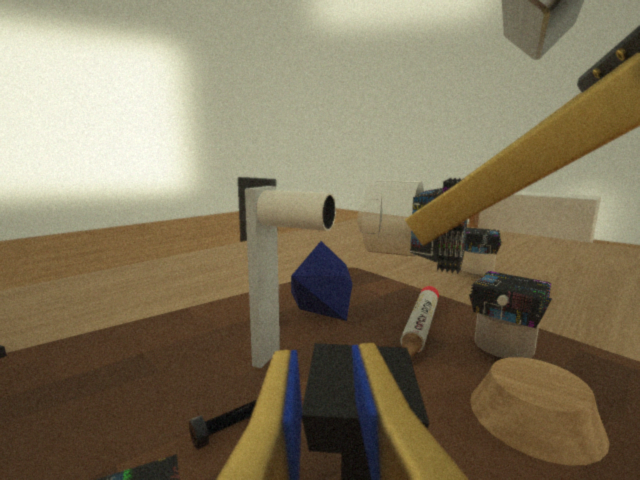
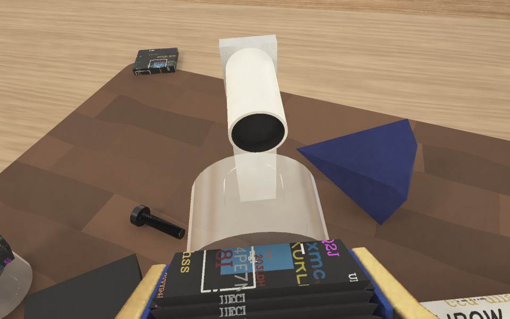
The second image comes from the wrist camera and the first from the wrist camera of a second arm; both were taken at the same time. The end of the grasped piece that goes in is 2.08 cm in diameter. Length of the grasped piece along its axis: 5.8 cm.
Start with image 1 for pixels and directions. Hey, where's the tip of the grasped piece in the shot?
(362, 215)

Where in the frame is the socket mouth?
(329, 212)

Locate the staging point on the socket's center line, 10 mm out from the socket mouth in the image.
(344, 213)

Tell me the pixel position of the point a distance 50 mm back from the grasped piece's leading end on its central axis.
(450, 221)

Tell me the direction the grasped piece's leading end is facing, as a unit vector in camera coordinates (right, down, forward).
[-0.91, -0.09, 0.40]

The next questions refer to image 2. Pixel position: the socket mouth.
(258, 134)

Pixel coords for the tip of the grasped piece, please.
(252, 180)

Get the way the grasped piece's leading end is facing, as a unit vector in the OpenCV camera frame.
[-0.07, -0.74, 0.67]

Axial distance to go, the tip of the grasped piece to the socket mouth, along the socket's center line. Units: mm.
23.4 mm

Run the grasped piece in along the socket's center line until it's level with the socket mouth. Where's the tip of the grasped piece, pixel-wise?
(248, 135)

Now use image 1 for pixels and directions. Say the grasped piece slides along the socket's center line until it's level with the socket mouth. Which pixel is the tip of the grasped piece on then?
(326, 213)

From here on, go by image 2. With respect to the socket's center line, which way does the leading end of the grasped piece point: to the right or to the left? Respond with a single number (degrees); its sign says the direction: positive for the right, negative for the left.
1
